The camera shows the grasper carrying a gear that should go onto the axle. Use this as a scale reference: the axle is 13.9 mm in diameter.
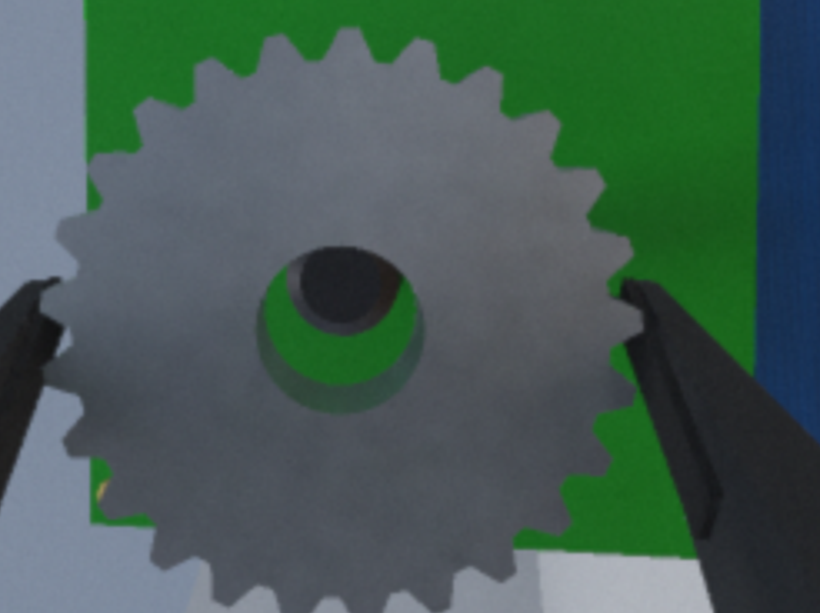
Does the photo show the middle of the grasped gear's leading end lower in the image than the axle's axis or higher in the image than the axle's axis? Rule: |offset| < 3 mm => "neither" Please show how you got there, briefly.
Leading end at (340, 309), axle at (340, 282)
Gap along the axis ≈ 11.9 mm
Pushed straight on, it lands at (353, 290)
Its miss has a component of 7.2 px down in the image
Scale that way ≈ 8.25 px/mm
Offset = 7.2 / 8.25 = 0.9 mm
Answer: neither

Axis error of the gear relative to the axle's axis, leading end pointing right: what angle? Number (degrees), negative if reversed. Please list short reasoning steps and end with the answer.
Leading end at (340, 309)
10 mm back along its center line: (340, 327)
If it were straight, that would be at (327, 329)
The difference has a component of 12.7 px right
At about 10.15 px/mm, that's 12.7 / 10.15 = 1.3 mm
Its tail end leans asin(1.3 / 10) = 7° that way, so its leading end points left
Answer: -7

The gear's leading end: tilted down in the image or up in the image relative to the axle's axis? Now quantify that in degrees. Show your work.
Leading end at (340, 309)
10 mm back along its center line: (340, 327)
If it were straight, that would be at (327, 329)
The difference has a component of 2.6 px up in the image
At about 10.16 px/mm, that's 2.6 / 10.16 = 0.3 mm
Its tail end leans asin(0.3 / 10) = 2° that way, so its leading end points down in the image
Answer: 2° down

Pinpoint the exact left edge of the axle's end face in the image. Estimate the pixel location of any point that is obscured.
(299, 281)

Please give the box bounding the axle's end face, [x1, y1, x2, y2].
[300, 242, 380, 323]

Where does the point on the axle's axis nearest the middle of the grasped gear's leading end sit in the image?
(326, 301)
